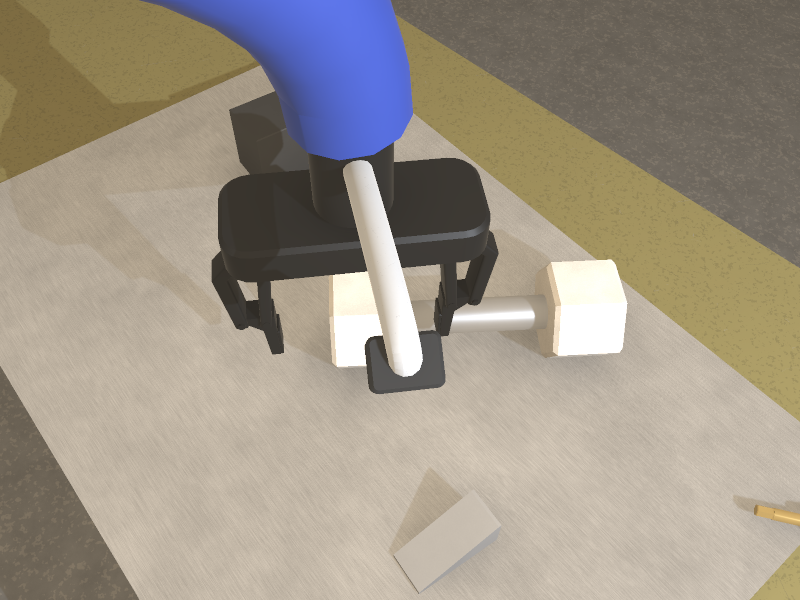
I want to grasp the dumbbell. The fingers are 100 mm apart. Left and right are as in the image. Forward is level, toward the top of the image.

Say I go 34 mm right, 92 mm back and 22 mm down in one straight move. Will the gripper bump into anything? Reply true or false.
false
